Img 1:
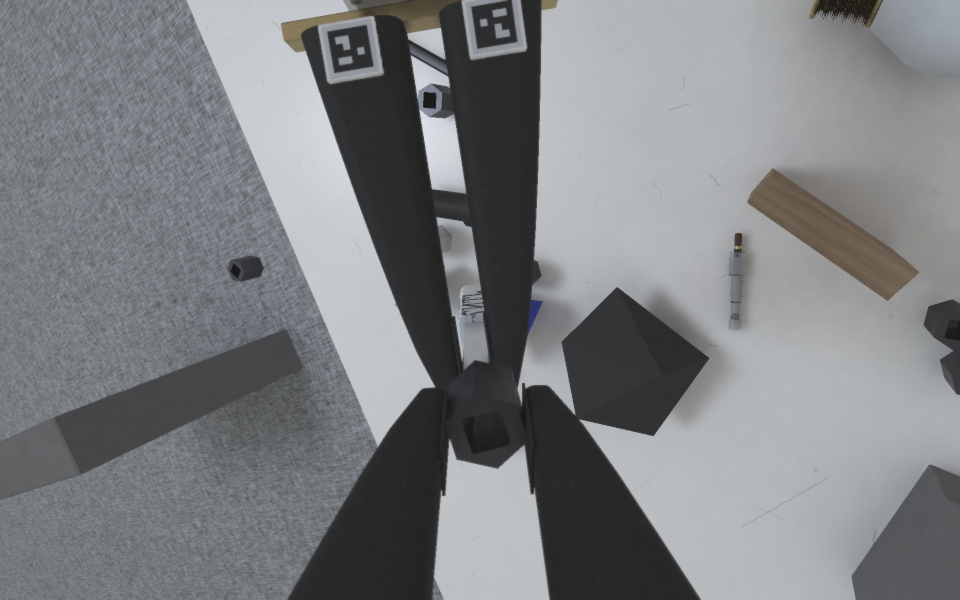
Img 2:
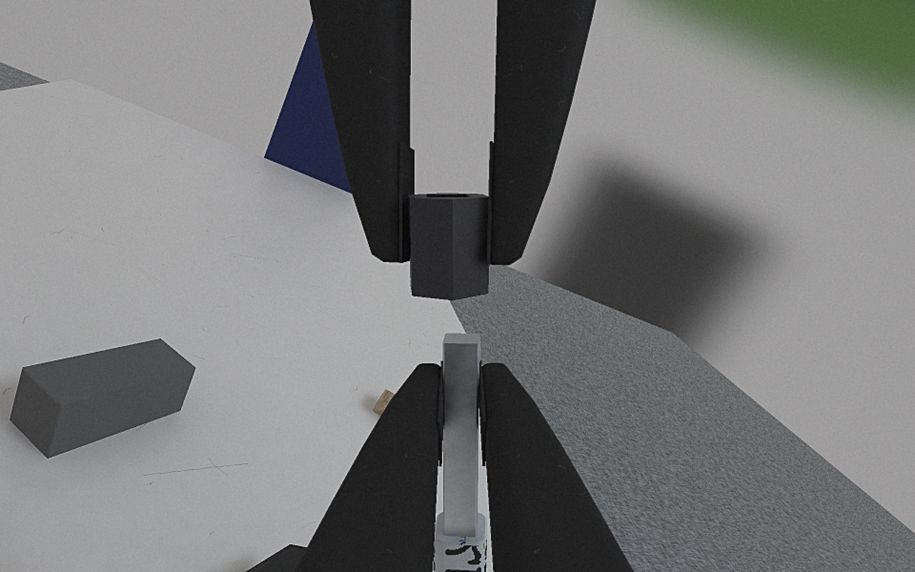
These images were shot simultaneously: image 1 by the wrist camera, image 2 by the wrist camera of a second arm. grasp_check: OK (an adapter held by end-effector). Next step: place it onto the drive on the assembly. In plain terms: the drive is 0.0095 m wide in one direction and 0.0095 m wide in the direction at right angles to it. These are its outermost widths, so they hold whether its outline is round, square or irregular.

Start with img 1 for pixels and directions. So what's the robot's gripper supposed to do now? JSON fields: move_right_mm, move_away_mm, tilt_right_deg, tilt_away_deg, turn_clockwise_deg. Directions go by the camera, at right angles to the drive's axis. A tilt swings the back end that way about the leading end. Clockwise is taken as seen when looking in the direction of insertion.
{"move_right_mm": -2.2, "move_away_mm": 9.3, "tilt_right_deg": 0, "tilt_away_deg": 3, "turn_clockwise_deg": 10}
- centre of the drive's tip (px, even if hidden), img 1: [477, 397]
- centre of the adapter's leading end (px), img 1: [485, 392]
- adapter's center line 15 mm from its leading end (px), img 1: [485, 417]
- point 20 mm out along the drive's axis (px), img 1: [477, 431]
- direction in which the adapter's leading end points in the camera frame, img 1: [0.01, -0.28, 0.96]
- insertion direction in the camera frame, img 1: [0.00, -0.32, 0.95]
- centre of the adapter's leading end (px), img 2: [448, 289]
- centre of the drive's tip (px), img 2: [461, 338]
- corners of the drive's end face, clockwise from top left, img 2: [445, 333], [480, 333], [479, 343], [442, 343]
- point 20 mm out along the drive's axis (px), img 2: [462, 263]
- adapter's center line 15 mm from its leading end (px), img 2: [447, 228]
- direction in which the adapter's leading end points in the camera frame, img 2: [0.00, 0.97, 0.24]
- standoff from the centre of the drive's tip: 14.9 mm
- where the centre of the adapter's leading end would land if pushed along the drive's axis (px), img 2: [448, 348]
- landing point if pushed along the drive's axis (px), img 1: [484, 370]
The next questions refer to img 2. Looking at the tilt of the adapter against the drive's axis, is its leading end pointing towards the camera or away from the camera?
away
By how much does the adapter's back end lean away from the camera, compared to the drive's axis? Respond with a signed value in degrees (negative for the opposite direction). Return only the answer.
-3
